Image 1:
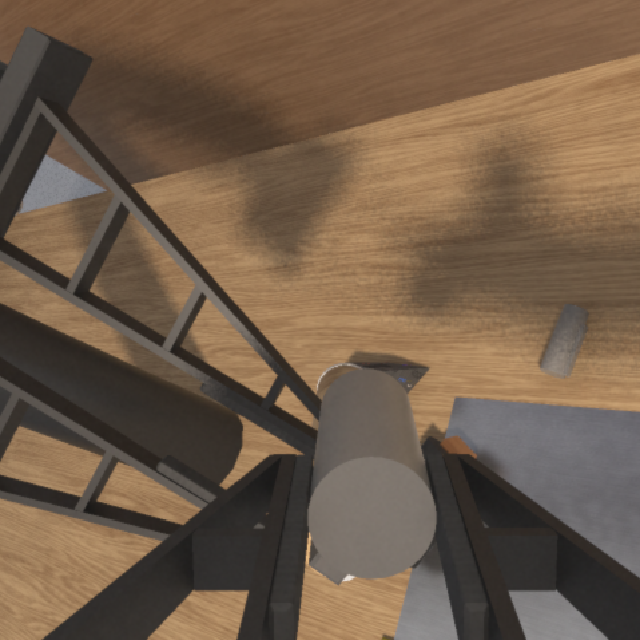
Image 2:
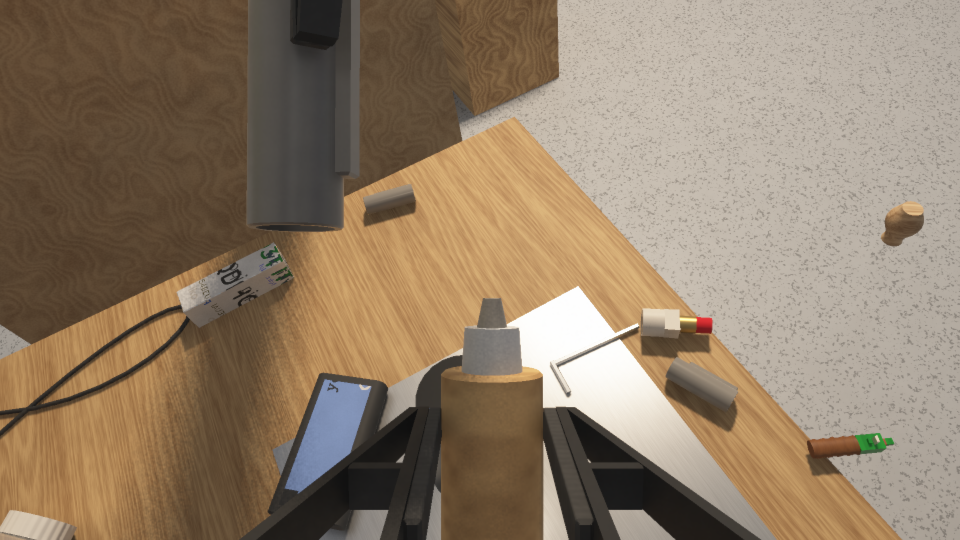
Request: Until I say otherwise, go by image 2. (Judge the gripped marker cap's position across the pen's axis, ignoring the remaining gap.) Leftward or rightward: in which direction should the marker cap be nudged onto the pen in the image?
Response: Rightward
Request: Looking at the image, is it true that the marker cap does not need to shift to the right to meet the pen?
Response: No
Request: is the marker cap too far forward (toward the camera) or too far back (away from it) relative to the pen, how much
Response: too far forward, 8.6 mm
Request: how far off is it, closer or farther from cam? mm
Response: closer, 8.6 mm
